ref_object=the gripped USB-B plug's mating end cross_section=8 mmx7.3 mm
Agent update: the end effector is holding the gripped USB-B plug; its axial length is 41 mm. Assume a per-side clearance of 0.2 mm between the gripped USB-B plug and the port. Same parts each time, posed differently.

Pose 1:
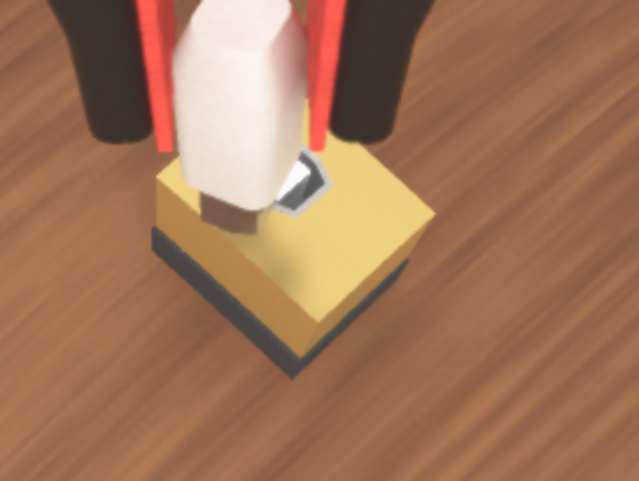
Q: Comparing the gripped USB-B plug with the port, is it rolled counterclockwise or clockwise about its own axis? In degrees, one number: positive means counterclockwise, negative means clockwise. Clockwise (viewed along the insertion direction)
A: 18
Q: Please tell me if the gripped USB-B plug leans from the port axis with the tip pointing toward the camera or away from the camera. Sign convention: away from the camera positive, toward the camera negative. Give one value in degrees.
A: -4
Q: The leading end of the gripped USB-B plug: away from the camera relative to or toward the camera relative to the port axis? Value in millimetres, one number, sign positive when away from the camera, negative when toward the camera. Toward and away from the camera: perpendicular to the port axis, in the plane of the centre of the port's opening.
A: -6.9

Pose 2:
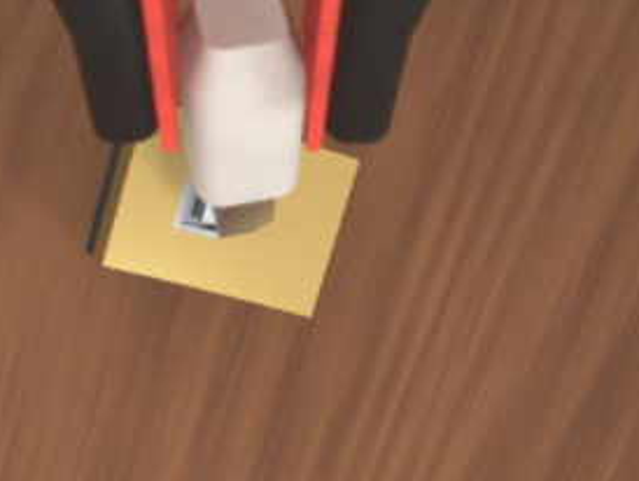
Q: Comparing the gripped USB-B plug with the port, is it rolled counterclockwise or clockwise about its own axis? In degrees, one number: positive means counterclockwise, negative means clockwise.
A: 25
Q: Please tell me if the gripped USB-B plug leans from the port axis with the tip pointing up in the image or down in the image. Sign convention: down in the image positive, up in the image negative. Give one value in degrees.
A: 31
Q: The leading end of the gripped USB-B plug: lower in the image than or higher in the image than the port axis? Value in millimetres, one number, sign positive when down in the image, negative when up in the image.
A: 0.8

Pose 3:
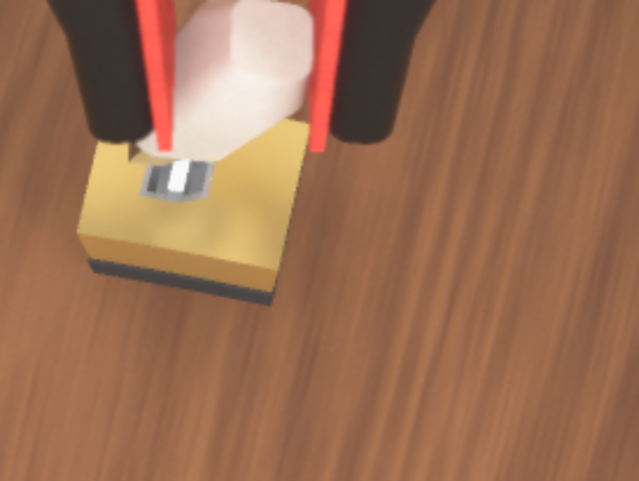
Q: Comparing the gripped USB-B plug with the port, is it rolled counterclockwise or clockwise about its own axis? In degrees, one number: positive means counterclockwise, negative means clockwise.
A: 10
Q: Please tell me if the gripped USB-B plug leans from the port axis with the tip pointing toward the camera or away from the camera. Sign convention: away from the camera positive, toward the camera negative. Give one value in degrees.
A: 6
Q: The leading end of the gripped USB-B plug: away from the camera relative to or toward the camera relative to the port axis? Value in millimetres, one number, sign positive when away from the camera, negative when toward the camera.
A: -0.3

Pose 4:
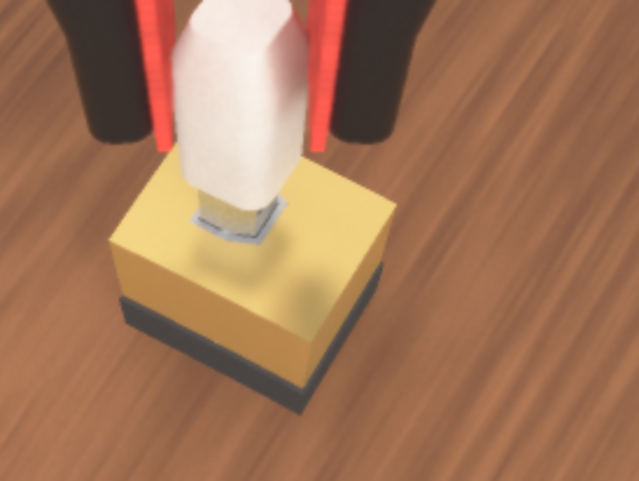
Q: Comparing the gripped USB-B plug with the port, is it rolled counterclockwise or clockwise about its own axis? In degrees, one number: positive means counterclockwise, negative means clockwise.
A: 0
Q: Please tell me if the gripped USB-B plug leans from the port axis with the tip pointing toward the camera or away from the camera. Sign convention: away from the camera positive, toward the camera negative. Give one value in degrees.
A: 0
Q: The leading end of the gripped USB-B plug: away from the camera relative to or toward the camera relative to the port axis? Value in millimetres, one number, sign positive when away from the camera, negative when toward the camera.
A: 0.0

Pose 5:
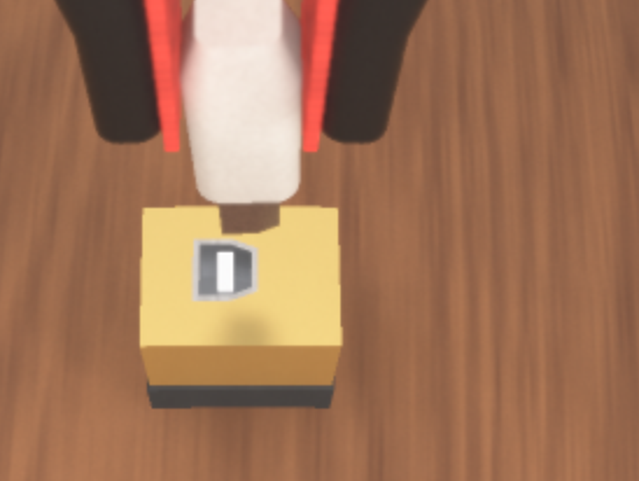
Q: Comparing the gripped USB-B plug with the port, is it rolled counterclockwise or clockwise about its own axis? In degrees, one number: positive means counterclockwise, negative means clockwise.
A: 0
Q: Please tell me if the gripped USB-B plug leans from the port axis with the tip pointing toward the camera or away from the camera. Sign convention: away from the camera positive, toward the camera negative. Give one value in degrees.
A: 0
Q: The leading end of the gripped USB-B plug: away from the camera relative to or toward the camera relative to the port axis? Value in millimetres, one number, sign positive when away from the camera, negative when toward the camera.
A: -1.7

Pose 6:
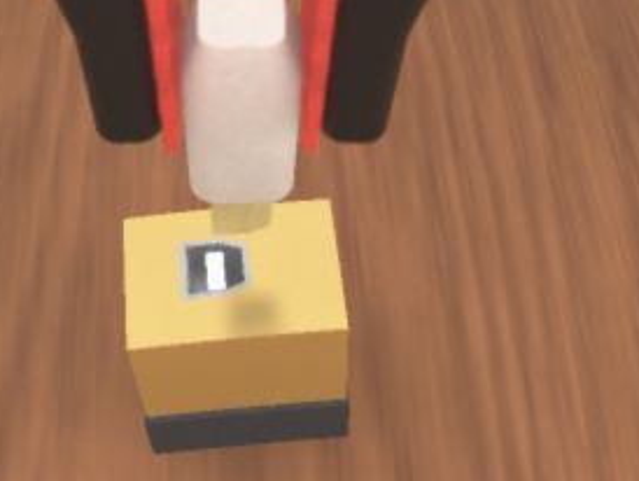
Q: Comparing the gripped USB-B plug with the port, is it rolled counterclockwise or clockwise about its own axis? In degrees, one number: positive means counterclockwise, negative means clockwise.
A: -4
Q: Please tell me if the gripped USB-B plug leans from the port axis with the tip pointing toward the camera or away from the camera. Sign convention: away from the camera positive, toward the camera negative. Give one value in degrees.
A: 13
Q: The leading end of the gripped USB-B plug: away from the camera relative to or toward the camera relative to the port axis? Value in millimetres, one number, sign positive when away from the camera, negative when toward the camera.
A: 0.2

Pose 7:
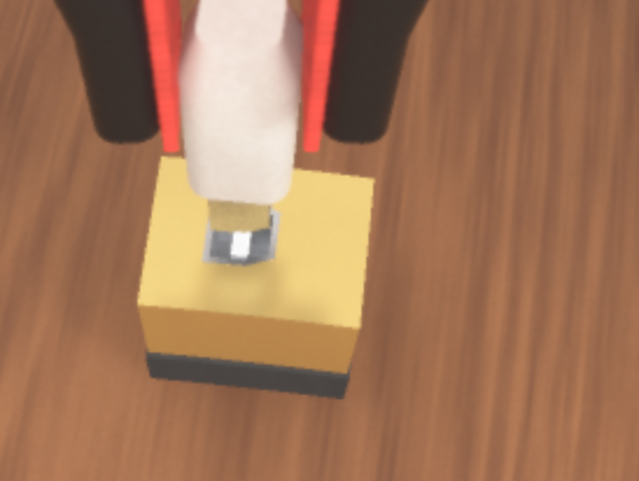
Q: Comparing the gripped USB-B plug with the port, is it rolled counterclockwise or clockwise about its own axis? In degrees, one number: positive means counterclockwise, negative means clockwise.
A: 0
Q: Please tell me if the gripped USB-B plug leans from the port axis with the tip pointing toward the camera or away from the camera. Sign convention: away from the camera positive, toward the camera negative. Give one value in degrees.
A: 0
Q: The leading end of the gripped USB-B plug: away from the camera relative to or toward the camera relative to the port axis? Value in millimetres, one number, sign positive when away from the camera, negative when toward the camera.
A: 0.2
